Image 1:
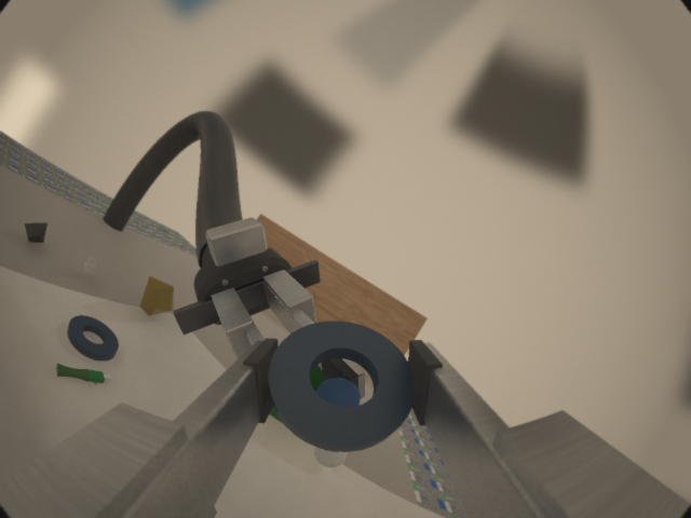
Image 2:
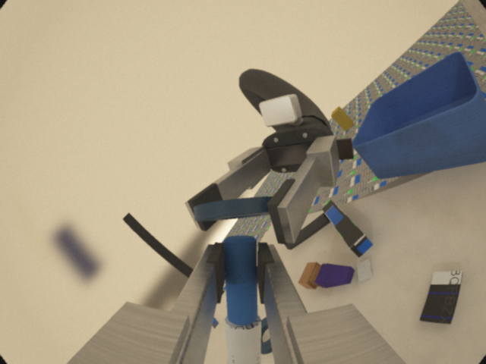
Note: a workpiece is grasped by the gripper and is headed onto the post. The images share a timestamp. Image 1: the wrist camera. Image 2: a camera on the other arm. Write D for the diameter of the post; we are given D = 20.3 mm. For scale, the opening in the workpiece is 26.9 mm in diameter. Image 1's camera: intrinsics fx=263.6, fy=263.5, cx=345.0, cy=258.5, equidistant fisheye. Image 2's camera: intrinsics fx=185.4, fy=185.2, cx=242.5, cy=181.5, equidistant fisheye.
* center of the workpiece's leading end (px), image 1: (341, 385)
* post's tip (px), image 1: (338, 394)
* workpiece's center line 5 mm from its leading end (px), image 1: (343, 379)
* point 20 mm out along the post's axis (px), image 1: (340, 371)
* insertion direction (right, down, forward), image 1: [-0.07, 0.83, 0.55]
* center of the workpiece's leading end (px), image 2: (240, 217)
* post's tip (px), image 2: (240, 237)
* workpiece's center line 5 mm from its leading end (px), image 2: (239, 209)
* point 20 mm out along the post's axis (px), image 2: (239, 204)
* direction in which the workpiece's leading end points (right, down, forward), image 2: [0.11, 0.97, -0.22]
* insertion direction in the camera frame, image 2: [0.02, 0.99, -0.16]
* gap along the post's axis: 12.4 mm
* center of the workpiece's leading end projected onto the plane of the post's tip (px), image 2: (241, 236)
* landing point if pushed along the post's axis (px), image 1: (339, 398)
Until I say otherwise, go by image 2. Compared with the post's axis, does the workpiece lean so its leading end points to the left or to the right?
right
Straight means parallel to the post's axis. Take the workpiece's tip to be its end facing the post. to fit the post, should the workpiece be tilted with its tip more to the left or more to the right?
left
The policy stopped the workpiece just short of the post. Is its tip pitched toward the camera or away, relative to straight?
Its tip is pitched toward the camera.
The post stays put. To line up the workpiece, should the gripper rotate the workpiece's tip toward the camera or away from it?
Rotate the tip 3.9° away from the camera.
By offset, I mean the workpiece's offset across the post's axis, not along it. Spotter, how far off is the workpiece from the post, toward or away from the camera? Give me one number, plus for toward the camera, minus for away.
-1.8 mm
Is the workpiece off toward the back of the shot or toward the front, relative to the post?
Toward the back
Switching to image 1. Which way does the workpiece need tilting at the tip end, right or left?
Right
